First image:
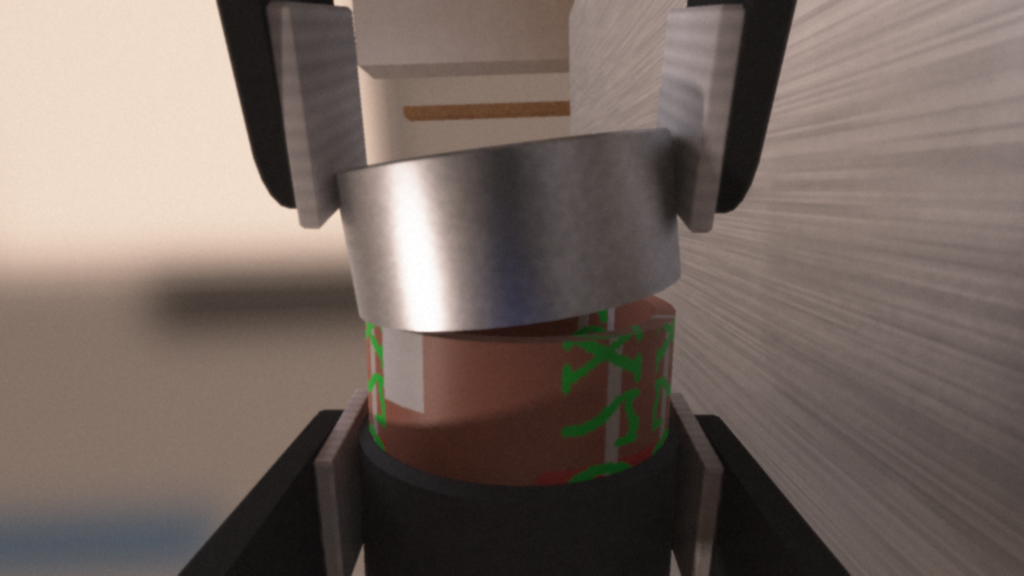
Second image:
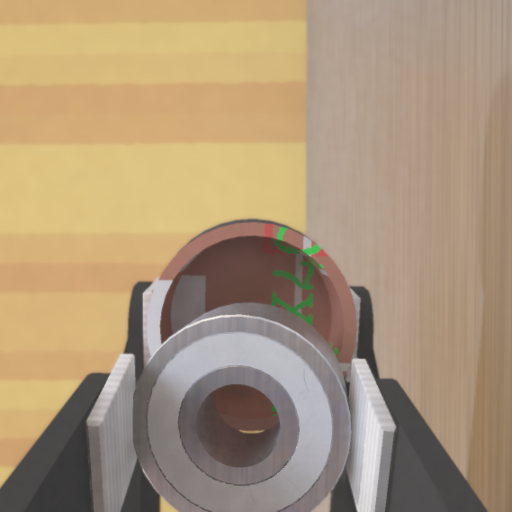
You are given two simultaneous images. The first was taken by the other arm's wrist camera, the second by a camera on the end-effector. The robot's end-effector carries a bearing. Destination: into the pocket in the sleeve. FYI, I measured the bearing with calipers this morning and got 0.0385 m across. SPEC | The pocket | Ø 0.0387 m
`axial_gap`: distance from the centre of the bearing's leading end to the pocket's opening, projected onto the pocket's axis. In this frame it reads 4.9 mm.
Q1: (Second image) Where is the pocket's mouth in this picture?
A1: (252, 327)
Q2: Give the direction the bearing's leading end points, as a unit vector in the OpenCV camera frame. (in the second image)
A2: [0.12, -0.05, 0.99]
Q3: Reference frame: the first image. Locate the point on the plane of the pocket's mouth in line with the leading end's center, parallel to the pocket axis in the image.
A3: (518, 324)
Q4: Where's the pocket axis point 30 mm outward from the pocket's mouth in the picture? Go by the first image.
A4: (522, 87)
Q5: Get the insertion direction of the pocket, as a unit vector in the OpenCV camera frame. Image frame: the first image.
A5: [-0.01, 0.98, 0.19]
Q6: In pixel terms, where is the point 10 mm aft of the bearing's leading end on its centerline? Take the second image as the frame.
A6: (242, 414)
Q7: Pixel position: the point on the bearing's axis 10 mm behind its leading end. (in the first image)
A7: (508, 203)
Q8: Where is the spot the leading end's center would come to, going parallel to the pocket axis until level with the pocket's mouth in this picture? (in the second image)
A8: (249, 390)
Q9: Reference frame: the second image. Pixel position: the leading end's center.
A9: (250, 397)
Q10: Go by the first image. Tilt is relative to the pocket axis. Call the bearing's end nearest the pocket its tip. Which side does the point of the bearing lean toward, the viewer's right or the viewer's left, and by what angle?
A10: The viewer's right, 8°
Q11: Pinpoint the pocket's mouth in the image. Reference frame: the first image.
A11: (520, 302)
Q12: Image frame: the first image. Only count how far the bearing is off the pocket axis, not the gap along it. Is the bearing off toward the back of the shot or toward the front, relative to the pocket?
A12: Toward the front
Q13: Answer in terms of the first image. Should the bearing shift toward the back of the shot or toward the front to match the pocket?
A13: Toward the back
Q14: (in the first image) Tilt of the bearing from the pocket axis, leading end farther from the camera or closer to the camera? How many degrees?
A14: 1° farther
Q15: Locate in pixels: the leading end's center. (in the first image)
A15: (518, 285)
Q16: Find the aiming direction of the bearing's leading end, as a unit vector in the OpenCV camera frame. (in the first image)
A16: [0.13, 0.97, 0.20]
